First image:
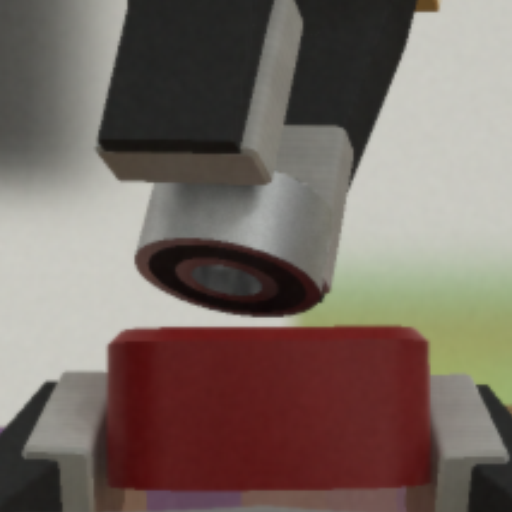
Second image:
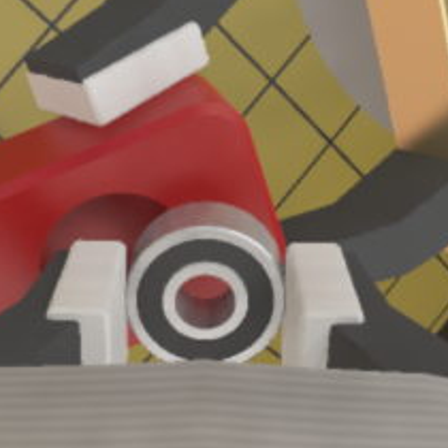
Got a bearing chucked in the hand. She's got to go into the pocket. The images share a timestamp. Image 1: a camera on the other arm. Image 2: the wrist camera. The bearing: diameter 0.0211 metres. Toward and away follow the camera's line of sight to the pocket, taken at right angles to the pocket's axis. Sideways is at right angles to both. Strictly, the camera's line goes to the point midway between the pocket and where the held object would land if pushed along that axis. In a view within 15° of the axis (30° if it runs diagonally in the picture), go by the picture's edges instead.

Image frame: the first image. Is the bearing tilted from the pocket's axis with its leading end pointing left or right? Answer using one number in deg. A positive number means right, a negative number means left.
-12
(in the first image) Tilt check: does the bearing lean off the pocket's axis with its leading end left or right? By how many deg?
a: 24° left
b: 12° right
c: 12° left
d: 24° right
c
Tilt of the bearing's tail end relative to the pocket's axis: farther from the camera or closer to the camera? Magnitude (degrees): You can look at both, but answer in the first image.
Farther, 15°
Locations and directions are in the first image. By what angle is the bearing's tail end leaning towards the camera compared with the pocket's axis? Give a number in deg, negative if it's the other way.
-15
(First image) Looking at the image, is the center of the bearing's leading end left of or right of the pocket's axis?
Left
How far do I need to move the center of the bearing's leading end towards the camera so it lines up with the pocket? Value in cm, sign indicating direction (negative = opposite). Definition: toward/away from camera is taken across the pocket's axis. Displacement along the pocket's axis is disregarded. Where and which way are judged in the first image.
-1.10
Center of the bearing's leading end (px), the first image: x=226, y=280
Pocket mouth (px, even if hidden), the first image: x=258, y=342
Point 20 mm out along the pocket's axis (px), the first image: x=256, y=181
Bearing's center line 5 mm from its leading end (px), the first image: x=235, y=240
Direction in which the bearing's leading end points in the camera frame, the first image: [-0.21, 0.88, -0.42]
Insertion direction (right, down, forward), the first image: [0.00, 0.98, -0.20]
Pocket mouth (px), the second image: x=114, y=261
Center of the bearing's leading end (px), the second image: x=205, y=272
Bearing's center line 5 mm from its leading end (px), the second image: x=205, y=287
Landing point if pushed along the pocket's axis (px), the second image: x=193, y=251
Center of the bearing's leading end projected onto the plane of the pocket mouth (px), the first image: x=226, y=336
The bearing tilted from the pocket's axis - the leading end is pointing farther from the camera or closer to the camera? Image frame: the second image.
Farther
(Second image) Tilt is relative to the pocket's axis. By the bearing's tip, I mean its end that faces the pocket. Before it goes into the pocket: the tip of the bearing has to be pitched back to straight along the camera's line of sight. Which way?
Toward the lens
